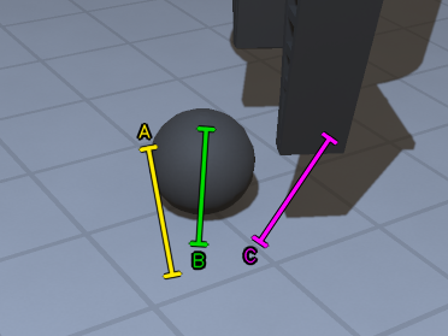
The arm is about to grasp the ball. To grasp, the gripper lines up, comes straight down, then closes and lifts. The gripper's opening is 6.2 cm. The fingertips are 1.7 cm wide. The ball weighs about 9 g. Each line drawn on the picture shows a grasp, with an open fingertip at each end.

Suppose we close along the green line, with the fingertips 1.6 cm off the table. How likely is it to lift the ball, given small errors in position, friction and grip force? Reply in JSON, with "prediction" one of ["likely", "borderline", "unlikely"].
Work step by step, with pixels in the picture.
Open fingertips: (206, 129) and (198, 244)
Way in: clear.
The fingers overlap it by 1.5 cm from their tips.
Width at the pads: 2.9 cm
Once gripped, the pads press on it about 5° from head-on.
Weight: about 9 g
Center of mass: (202, 161), 0.1 cm horizontally from the middle of where it's gripped
The pads can hold that.
Answer: {"prediction": "likely"}
